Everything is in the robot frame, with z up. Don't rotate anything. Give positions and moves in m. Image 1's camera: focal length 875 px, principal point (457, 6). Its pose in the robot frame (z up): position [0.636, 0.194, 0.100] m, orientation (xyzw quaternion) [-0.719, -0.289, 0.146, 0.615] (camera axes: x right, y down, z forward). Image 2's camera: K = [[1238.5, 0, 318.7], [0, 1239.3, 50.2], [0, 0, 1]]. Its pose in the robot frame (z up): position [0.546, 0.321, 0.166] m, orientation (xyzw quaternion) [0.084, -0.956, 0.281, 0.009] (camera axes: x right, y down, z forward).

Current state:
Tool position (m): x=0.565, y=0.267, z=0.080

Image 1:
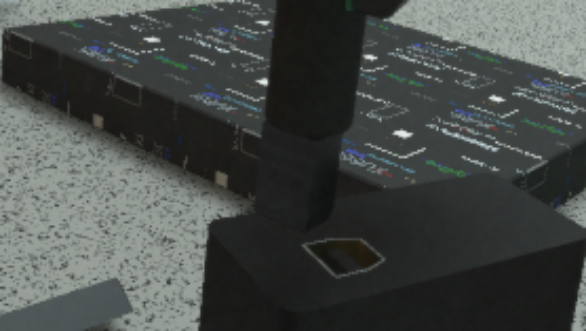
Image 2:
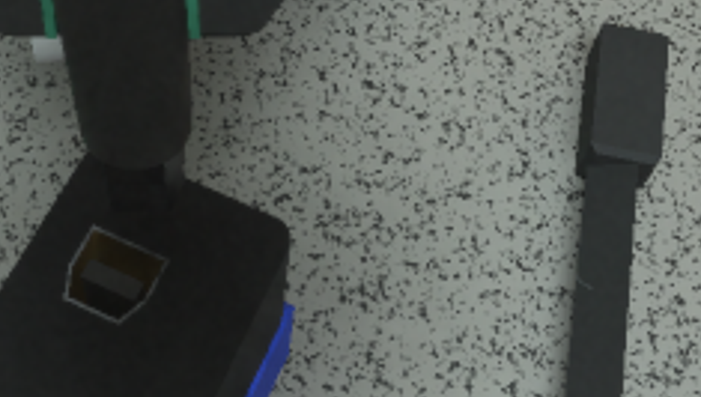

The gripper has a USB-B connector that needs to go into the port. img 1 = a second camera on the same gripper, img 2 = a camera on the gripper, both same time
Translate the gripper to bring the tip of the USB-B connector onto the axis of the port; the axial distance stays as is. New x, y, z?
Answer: x=0.567, y=0.275, z=0.080
